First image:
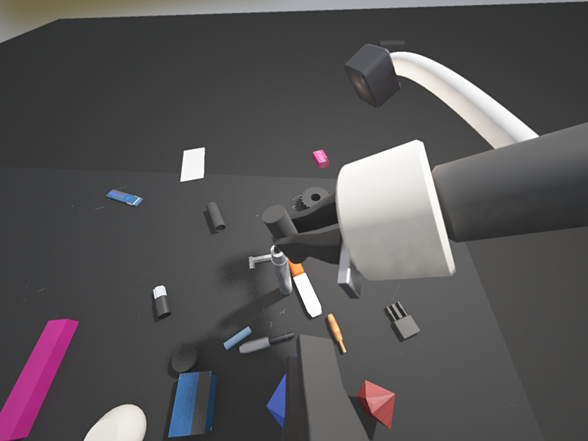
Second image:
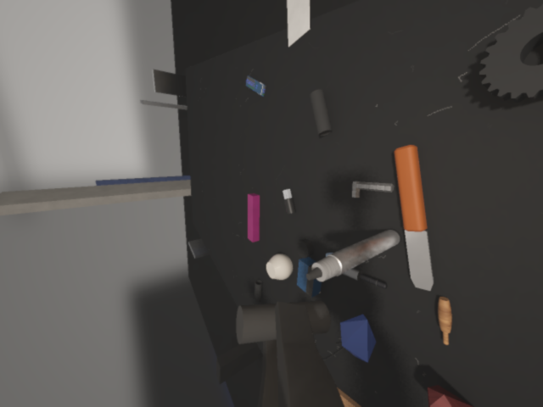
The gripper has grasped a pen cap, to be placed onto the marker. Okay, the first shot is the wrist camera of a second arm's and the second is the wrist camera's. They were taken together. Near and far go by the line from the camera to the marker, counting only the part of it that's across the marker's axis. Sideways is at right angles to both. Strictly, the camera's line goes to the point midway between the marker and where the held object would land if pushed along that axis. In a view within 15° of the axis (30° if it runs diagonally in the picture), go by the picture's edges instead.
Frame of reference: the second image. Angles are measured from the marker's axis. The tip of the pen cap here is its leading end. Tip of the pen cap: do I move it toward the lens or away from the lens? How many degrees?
Away from the lens, 2°
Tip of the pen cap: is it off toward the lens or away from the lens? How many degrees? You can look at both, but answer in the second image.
Toward the lens, 2°
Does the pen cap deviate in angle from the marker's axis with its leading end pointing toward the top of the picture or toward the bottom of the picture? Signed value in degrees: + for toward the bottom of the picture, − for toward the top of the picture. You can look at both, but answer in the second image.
20
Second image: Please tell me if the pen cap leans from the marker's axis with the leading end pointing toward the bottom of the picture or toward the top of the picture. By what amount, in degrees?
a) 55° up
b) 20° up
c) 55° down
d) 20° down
d
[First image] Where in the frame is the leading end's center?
(298, 255)
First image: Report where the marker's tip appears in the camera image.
(276, 245)
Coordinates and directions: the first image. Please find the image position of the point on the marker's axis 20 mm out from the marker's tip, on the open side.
(273, 233)
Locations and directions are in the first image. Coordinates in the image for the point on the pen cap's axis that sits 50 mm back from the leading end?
(274, 215)
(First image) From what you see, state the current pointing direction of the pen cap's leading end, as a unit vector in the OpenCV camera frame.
[0.35, 0.67, 0.65]
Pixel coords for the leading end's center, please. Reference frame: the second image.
(322, 316)
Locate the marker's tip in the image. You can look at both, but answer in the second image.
(308, 277)
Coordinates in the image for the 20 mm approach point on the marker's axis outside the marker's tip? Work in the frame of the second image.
(285, 287)
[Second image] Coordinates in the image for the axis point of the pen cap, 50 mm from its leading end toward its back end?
(243, 323)
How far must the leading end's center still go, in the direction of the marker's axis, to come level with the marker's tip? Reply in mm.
4.9 mm
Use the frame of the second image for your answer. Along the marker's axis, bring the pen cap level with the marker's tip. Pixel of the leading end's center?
(327, 312)
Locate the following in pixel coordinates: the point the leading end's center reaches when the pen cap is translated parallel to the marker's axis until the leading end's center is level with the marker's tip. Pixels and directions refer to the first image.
(298, 258)
